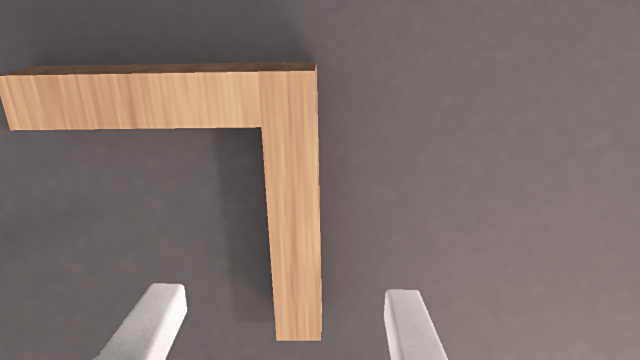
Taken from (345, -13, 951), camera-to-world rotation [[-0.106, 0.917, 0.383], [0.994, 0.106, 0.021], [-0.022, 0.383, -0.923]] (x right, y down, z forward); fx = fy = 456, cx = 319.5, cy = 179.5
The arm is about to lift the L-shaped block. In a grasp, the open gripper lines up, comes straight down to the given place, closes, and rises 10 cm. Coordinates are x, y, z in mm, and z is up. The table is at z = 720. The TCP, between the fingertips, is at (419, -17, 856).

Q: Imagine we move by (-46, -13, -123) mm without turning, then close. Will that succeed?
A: No
